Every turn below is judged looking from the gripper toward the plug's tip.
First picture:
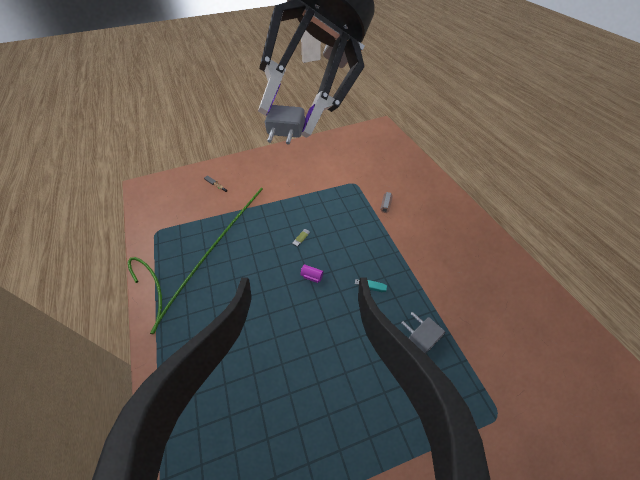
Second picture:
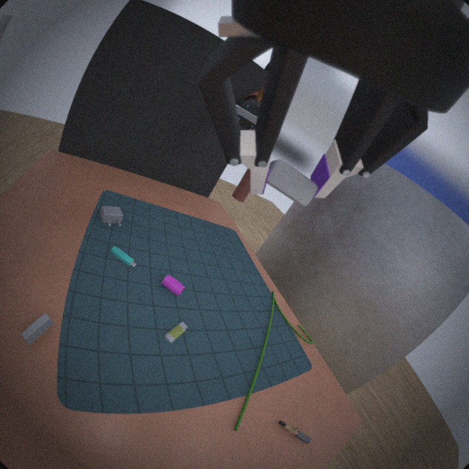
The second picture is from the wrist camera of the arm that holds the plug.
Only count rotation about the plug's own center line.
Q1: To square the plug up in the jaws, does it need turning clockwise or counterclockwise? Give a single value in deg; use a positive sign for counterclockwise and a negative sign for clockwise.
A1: 30
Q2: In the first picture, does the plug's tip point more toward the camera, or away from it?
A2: toward
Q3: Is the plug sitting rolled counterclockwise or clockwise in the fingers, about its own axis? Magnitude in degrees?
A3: 30° clockwise
